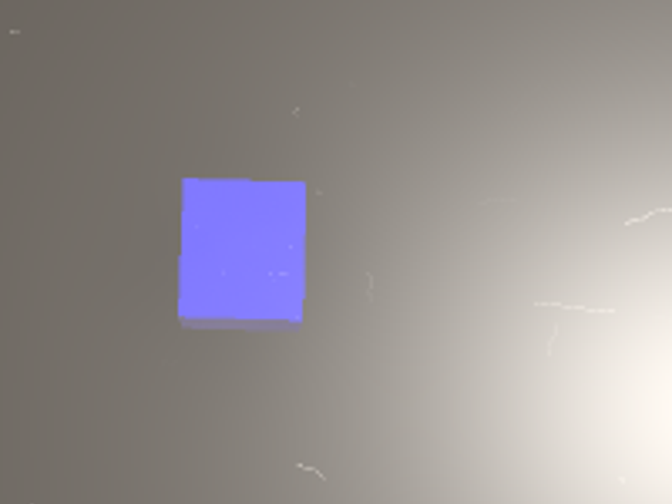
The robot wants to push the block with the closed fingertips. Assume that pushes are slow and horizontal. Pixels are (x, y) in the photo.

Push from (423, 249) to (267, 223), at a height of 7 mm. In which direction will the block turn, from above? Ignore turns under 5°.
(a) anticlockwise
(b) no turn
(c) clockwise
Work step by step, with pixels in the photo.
In the photo, it goes mostly left.
The center of mass is at (242, 257).
The push's line passes above the center of mass.
Pushing left, above the center of mass, turns it counterclockwise.
Answer: a
